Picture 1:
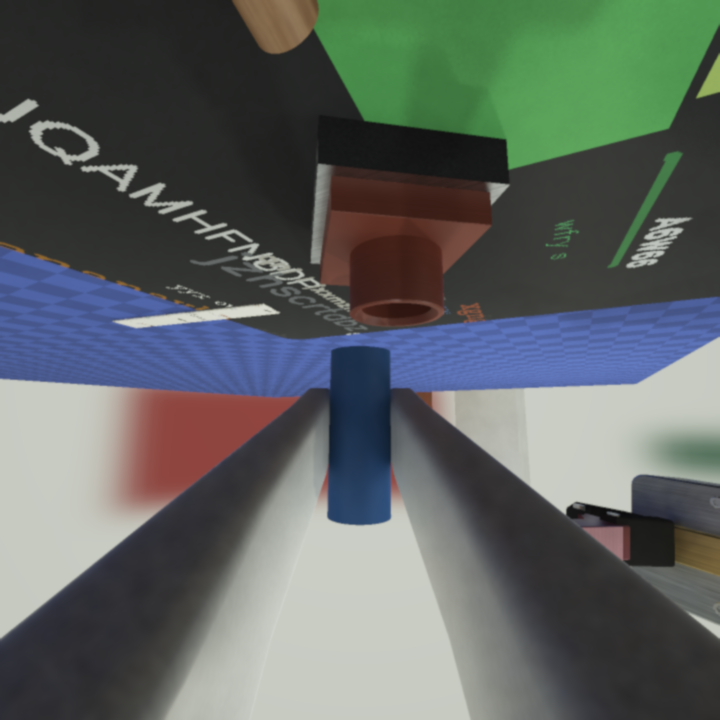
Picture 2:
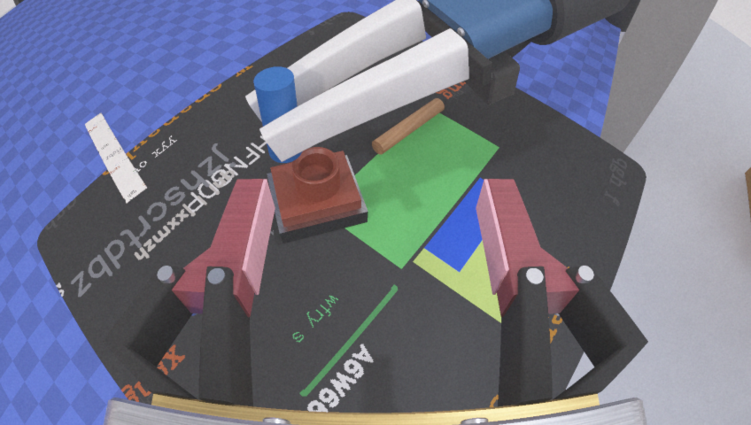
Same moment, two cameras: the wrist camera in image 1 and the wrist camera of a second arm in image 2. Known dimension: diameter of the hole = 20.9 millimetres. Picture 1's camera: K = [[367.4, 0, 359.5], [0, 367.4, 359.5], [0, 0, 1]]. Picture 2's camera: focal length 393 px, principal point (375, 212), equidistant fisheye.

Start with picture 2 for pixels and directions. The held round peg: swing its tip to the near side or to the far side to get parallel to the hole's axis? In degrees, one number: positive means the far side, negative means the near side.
+1

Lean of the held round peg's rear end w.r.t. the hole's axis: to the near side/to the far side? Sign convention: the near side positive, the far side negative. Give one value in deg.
-1

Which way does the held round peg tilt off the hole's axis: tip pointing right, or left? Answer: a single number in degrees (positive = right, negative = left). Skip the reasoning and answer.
-1

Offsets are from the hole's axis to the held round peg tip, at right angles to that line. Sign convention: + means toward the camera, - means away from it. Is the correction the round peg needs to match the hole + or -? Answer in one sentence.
The correction is +.

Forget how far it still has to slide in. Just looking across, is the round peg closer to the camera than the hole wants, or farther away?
farther away
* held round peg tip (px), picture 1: (360, 351)
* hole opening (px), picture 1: (396, 315)
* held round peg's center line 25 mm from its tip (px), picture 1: (359, 428)
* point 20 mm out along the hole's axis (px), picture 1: (397, 381)
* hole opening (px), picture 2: (315, 164)
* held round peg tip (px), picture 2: (285, 150)
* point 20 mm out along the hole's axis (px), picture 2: (312, 141)
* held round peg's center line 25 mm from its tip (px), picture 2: (280, 118)
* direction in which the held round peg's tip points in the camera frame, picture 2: [-0.05, 0.55, 0.83]
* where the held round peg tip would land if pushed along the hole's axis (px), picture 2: (287, 159)
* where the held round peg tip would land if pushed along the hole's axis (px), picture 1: (360, 326)
